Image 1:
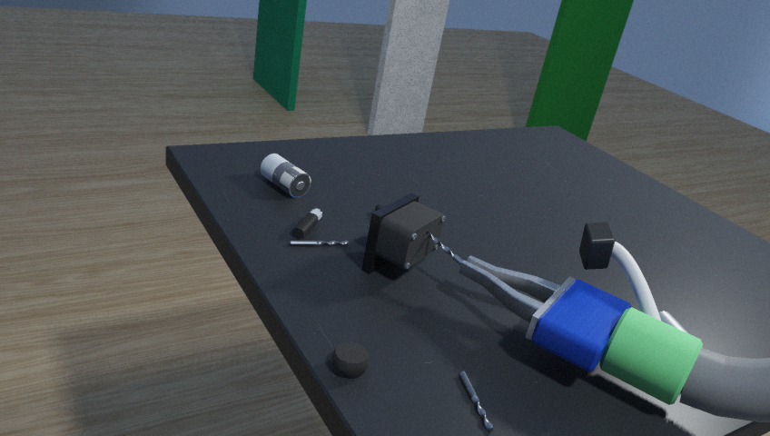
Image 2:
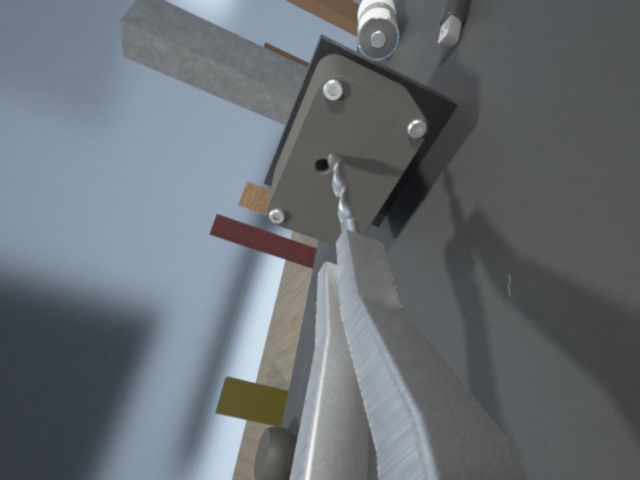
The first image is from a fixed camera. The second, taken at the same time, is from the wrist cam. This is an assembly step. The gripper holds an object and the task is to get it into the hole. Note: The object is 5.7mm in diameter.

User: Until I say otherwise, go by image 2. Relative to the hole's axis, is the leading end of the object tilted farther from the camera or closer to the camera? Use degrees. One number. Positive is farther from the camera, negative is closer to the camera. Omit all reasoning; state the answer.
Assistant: -13

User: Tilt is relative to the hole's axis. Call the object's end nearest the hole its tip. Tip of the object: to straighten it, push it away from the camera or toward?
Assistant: Away

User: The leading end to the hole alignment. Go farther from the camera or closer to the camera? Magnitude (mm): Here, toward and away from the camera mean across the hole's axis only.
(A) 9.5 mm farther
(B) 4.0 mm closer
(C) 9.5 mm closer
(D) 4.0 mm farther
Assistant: D

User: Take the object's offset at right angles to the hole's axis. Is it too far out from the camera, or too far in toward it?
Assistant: Too far in toward the camera, 4.0 mm.

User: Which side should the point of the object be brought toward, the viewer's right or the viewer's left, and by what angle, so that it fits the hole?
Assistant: The viewer's right, 6°

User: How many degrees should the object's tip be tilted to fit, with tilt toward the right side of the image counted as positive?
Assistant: 6°
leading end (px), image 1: (429, 234)
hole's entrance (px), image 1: (426, 234)
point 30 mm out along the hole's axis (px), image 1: (451, 246)
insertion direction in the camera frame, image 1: [-0.81, -0.39, 0.44]
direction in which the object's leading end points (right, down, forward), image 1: [-0.66, -0.59, 0.46]
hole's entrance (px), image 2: (323, 166)
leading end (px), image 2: (334, 157)
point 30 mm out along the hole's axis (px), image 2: (323, 206)
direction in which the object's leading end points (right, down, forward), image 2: [-0.11, -0.76, 0.64]
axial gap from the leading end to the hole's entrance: 0.7 mm
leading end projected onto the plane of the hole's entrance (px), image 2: (334, 156)
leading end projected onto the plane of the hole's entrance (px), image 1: (429, 234)

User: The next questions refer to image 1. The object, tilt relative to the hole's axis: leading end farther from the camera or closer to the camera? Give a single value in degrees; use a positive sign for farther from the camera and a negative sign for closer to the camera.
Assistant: 2

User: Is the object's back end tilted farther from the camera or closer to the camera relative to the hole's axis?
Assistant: closer
